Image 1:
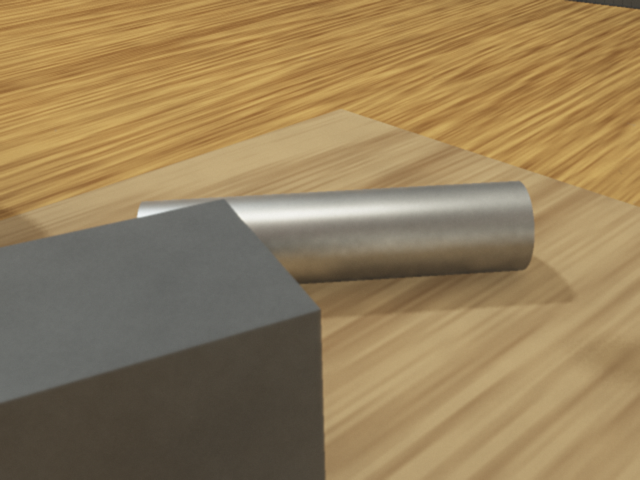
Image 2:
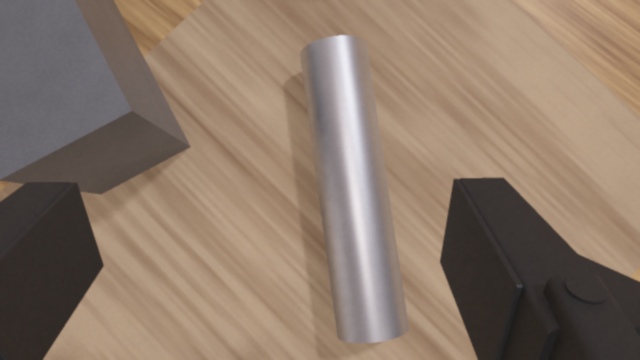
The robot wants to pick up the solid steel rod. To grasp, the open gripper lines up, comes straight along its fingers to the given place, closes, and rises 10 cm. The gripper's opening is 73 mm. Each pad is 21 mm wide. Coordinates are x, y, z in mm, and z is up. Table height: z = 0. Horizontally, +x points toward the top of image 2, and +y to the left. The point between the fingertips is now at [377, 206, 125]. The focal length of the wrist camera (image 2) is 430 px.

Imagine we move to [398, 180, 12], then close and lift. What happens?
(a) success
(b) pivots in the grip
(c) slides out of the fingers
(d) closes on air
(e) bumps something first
a

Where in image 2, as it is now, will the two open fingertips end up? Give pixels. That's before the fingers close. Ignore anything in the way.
[275, 181] and [429, 179]

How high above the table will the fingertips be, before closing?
12 mm
